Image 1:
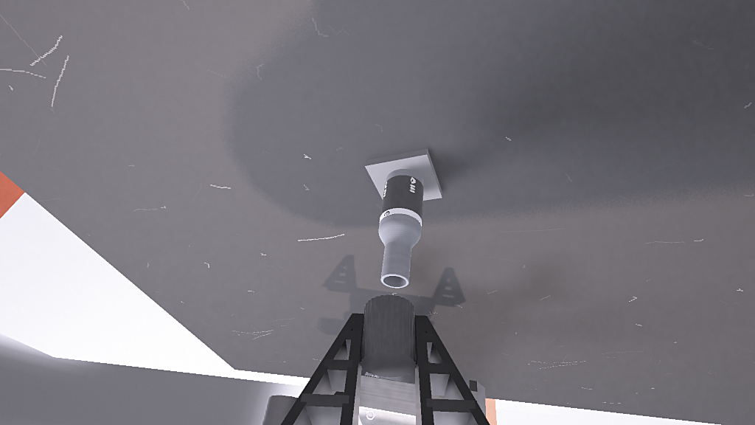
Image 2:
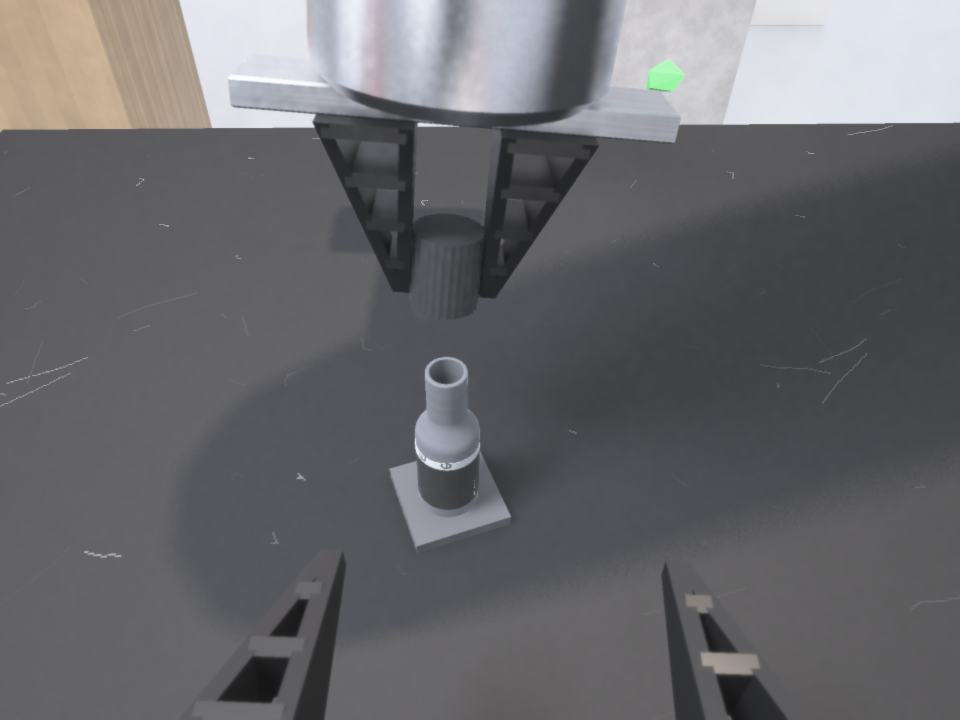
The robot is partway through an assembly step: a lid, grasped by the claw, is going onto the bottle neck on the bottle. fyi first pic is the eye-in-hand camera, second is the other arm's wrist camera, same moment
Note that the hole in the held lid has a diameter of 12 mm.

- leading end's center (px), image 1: (389, 309)
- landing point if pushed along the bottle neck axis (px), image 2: (444, 346)
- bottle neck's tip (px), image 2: (446, 371)
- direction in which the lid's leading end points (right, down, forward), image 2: [-0.09, 0.81, 0.58]
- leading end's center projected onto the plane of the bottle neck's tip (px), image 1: (393, 269)
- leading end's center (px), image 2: (443, 301)
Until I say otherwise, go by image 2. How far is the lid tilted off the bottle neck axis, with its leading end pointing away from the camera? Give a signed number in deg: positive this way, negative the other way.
-8
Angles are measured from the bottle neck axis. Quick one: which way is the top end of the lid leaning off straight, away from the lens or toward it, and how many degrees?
Away from the lens, 8°
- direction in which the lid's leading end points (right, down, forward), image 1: [0.04, -0.68, 0.73]
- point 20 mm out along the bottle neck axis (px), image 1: (389, 332)
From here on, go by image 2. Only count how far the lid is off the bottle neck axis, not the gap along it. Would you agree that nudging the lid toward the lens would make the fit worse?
No
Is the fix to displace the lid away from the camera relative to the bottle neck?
No
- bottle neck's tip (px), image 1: (394, 281)
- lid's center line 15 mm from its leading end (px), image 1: (388, 351)
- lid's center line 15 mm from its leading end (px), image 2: (447, 246)
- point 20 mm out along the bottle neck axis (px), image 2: (445, 311)
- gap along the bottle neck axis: 15.4 mm
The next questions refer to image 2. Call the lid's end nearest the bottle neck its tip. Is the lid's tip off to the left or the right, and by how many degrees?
The left, 5°
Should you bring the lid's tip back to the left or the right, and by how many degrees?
The right, 5°
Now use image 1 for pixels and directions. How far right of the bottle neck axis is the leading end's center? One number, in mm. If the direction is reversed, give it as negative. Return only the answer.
-0.9
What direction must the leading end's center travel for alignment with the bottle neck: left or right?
right
